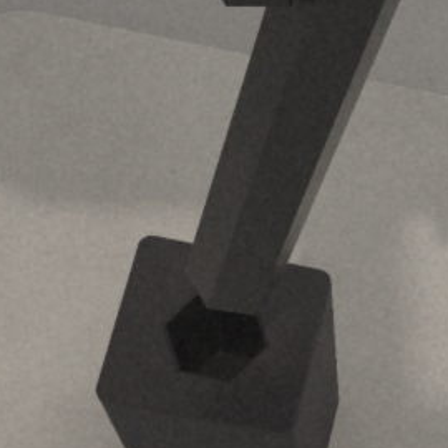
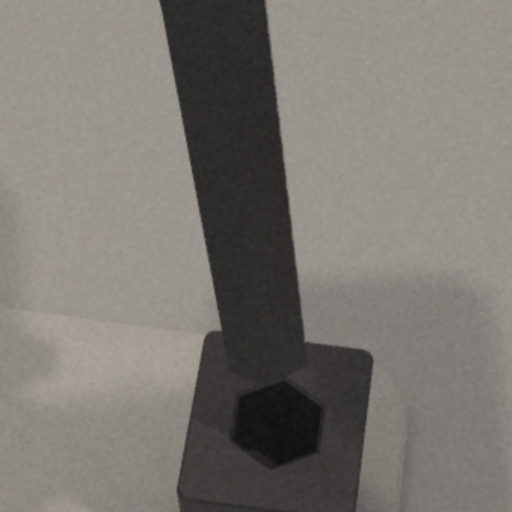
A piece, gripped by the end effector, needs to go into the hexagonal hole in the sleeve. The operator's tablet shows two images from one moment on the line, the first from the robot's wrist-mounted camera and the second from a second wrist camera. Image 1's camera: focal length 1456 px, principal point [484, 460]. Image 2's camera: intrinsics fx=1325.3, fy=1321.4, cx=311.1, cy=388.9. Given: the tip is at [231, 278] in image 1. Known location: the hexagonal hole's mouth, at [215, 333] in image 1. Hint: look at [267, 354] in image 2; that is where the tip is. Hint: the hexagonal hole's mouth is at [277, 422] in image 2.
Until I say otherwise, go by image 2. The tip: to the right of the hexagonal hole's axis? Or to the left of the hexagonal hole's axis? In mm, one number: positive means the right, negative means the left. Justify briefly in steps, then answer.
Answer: Tip at [267, 354], hexagonal hole at [277, 422]
Gap along the axis ≈ 13.4 mm
Pushed straight in, it lands at [266, 400]
Its miss has a component of 11.7 px to the left
Scale that way ≈ 7.71 px/mm
Offset = 11.7 / 7.71 = 1.5 mm
Answer: -1.5

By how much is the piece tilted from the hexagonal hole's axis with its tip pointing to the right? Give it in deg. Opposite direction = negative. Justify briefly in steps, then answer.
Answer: Tip at [267, 354]
30 mm back along its center line: [239, 165]
If it were straight, that would be at [271, 223]
The difference has a component of 34.5 px to the left
At about 9.8 px/mm, that's 34.5 / 9.8 = 3.5 mm
Its top leans asin(3.5 / 30) = 7° that way, so its tip points to the right
Answer: +7

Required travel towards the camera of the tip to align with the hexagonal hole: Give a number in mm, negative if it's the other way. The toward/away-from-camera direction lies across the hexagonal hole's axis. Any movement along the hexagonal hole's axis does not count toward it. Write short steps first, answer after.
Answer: Image 2: tip at [267, 354], hexagonal hole at [277, 422]
Image 1: tip at [231, 278], hexagonal hole at [215, 333]
Let g be the gap along the axis, d the offset away from image 2's camera, and s the offset to the right in image 2
s ≈ -1.5 mm
In image 2 it looks 8.1 mm out along the axis: 0.4 g + 0.92 d + 0.01 s = 8.1
In image 1 it looks 5.6 mm out along the axis: 0.4 g - 0.34 d - 0.85 s = 5.6
Solving: g = 13.4 mm, d = 3.0 mm
Answer: +3.0

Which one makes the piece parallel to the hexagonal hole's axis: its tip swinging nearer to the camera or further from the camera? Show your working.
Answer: Tip at [267, 354]
30 mm back along its center line: [239, 165]
If it were straight, that would be at [271, 223]
The difference has a component of 62.7 px further from the camera
At about 8.26 px/mm, that's 62.7 / 8.26 = 7.6 mm
Its top leans asin(7.6 / 30) = 15° that way, so its tip points nearer to the camera
Answer: further

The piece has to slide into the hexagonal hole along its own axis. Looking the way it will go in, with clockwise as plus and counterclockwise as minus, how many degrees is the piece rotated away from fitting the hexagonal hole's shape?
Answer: -11°

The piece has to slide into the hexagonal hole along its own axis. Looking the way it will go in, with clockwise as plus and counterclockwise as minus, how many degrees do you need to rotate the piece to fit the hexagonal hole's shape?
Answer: +11°
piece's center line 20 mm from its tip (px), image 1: [266, 182]
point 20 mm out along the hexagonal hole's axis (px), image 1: [196, 262]
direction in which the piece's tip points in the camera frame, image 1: [-0.33, 0.38, 0.86]
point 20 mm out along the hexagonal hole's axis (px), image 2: [280, 353]
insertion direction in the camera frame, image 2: [-0.04, 0.42, 0.91]
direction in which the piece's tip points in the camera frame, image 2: [0.07, 0.64, 0.77]
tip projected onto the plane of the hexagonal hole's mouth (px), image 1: [241, 324]
